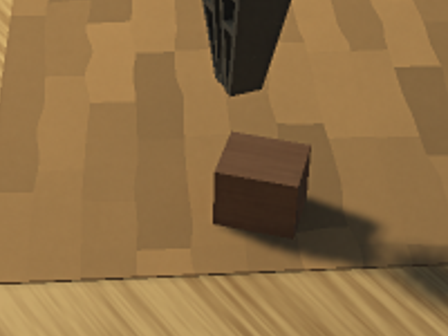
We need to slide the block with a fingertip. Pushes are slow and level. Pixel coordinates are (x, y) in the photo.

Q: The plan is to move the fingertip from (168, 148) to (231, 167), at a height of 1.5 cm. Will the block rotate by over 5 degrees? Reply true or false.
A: false
